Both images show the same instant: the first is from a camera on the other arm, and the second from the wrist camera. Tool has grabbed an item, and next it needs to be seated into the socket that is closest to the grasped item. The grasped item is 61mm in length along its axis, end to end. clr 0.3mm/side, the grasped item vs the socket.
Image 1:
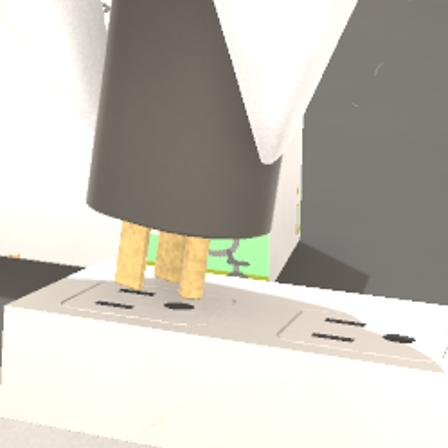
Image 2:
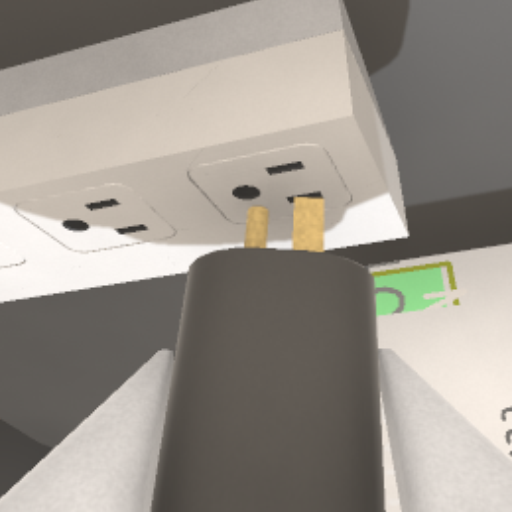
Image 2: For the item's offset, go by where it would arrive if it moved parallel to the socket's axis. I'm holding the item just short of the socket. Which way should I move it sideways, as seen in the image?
Left.
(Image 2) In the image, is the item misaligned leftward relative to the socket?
No
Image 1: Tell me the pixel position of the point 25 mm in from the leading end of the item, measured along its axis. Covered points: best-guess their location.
(184, 168)
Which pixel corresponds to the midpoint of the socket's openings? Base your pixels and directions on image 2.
(272, 187)
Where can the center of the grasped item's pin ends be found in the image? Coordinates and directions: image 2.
(285, 210)
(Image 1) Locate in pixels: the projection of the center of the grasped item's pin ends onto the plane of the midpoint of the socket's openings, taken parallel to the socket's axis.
(167, 293)
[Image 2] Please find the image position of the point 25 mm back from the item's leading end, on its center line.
(278, 331)
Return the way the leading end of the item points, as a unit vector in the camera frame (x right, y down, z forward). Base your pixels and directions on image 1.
[-0.13, 0.98, 0.14]
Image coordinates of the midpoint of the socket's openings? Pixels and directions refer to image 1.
(150, 302)
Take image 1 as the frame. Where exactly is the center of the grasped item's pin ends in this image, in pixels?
(167, 290)
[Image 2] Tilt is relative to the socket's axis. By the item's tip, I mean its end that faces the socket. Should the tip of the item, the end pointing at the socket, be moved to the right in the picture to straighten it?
No
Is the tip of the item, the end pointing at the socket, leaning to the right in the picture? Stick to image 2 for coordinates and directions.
Yes
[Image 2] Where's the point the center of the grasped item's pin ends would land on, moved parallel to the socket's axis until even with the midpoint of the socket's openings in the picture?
(285, 207)
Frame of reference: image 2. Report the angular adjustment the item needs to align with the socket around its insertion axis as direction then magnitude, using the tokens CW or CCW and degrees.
CCW 19.7
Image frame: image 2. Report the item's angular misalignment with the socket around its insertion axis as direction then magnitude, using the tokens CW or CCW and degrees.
CW 19.7
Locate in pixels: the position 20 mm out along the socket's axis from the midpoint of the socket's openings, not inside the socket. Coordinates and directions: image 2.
(272, 283)
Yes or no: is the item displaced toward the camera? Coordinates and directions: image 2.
No
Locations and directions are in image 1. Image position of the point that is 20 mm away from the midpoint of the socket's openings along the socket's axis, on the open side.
(156, 201)
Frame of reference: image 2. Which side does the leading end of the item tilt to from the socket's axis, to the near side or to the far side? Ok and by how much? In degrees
1.5 degrees to the near side
